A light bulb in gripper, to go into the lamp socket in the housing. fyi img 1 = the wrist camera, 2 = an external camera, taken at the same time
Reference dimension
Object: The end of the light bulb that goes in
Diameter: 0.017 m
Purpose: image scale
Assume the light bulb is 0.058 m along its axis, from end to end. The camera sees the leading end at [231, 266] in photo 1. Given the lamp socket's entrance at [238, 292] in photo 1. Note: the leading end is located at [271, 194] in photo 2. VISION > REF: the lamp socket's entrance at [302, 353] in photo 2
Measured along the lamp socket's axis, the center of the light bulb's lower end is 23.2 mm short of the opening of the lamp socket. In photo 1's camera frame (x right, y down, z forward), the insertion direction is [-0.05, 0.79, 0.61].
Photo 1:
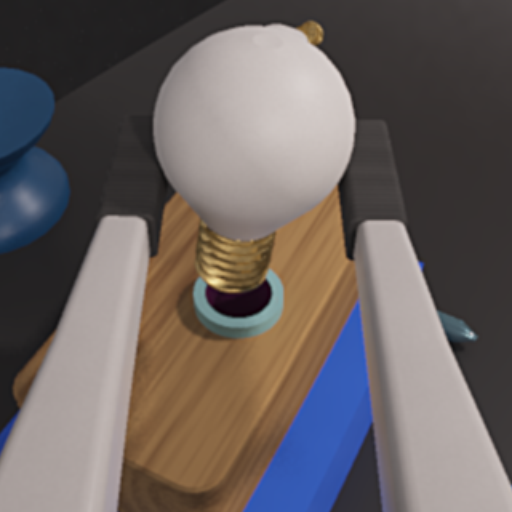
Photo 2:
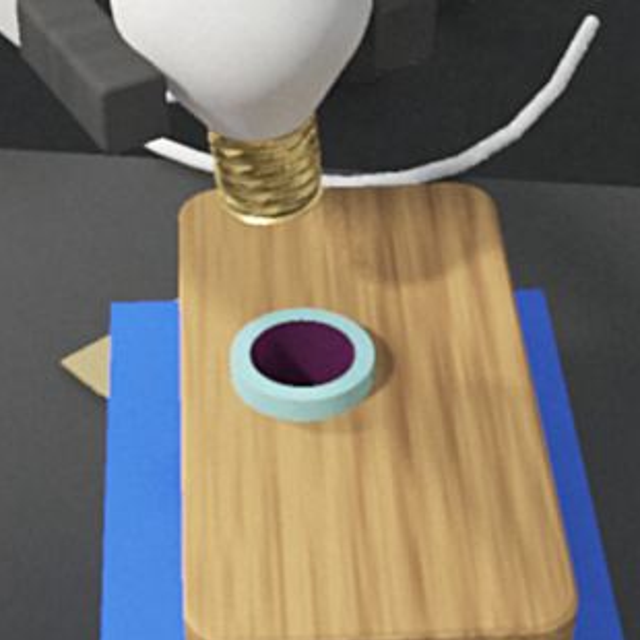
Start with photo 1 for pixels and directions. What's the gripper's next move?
Swing the light bulb's back end 7 deg left, pivoting on its leading end. Move the light bulb 1.7 mm right and 12.3 mm to the far side. Then slide it straight in.

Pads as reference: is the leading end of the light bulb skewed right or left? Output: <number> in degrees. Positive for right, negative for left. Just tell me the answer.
-7
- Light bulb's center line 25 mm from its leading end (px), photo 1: [244, 182]
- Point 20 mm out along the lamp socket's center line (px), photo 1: [238, 237]
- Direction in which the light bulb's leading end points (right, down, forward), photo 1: [-0.16, 0.78, 0.60]
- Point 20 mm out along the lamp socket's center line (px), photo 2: [302, 254]
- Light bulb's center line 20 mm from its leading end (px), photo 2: [257, 90]
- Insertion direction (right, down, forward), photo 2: [0.00, 0.72, 0.69]
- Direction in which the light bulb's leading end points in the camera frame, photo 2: [0.10, 0.67, 0.73]
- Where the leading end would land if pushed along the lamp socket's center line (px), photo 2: [273, 309]
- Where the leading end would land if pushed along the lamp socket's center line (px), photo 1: [232, 329]

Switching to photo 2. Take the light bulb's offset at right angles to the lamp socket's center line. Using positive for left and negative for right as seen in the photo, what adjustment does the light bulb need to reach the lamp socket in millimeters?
-4.8 mm
